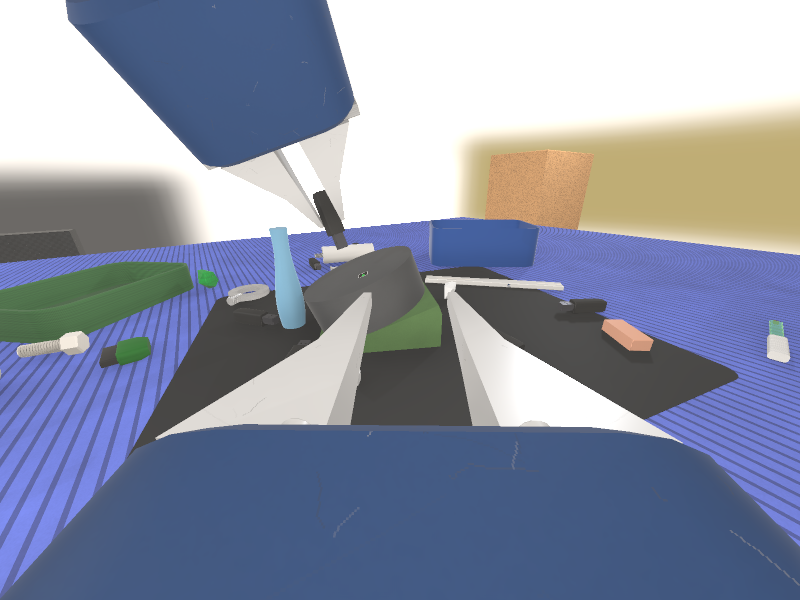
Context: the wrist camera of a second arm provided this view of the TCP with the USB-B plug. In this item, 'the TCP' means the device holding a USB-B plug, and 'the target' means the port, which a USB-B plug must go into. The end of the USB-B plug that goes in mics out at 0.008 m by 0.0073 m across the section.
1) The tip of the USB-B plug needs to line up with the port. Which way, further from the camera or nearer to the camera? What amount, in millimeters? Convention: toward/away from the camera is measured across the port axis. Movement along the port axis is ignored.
Hard to tell from this view: somewhere between 16.0 mm nearer and 3.0 mm nearer. A closer look or another angle would help.

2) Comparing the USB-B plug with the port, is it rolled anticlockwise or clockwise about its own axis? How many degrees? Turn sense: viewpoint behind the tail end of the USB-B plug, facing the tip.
Unclear from this view: somewhere between 5° anticlockwise and 52° anticlockwise. A closer look or another angle would help.

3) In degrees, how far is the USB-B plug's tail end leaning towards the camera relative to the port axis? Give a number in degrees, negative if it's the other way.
-8

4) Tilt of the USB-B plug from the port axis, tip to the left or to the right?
left

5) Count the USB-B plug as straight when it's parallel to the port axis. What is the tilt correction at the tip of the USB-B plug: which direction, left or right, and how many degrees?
Right, 4°

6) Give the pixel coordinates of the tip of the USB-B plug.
[342, 248]

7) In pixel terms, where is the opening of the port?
[362, 274]

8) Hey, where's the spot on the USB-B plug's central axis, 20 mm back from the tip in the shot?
[332, 224]

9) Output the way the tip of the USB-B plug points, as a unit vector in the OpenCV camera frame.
[0.33, 0.91, 0.26]

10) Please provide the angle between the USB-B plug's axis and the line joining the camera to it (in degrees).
88°

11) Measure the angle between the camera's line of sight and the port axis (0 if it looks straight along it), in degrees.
74°

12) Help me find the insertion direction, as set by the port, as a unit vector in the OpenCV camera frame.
[0.36, 0.84, 0.40]

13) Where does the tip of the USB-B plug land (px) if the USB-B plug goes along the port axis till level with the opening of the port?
[355, 275]
